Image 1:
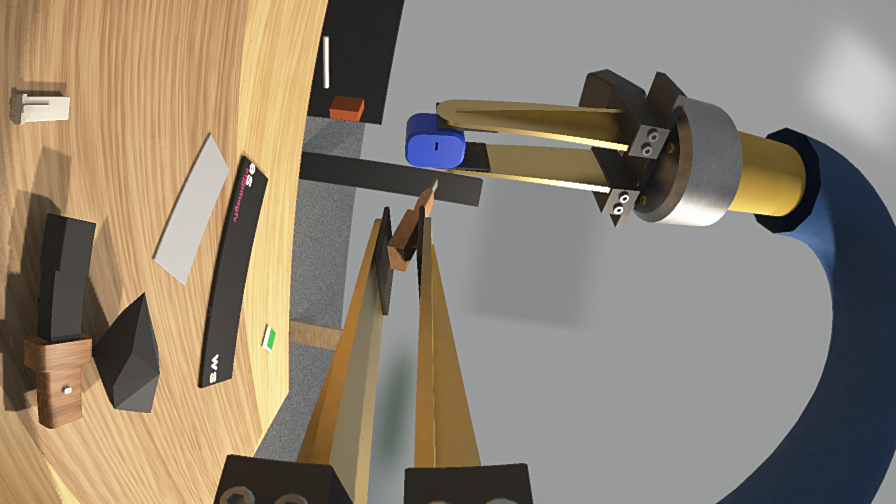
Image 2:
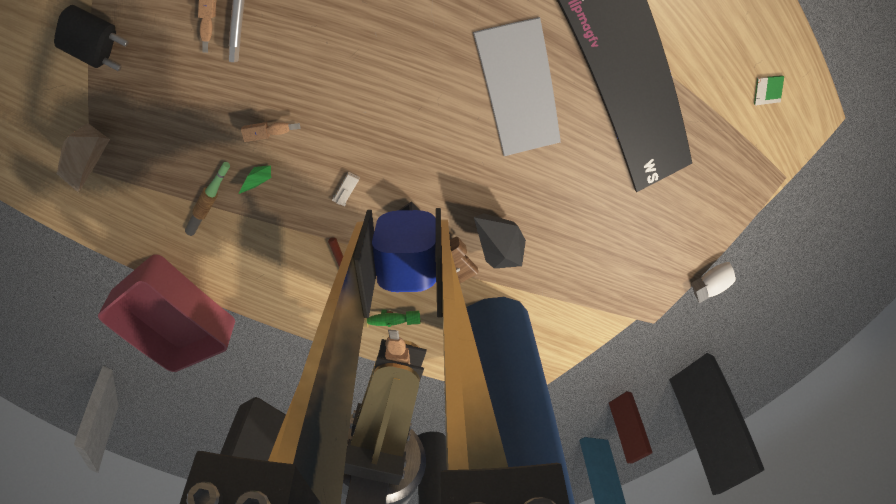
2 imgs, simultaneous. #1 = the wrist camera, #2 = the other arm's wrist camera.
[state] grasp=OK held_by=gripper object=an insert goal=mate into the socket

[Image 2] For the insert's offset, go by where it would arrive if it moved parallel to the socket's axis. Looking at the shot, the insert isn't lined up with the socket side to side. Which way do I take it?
Right
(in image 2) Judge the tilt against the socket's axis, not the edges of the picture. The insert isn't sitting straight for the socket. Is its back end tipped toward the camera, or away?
Away
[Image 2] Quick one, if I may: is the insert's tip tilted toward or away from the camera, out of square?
Toward
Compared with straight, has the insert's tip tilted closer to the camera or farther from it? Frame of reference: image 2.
Closer to the camera.
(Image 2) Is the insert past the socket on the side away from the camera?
Yes
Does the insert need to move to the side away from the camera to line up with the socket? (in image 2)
No
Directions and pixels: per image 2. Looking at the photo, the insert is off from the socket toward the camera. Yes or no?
No
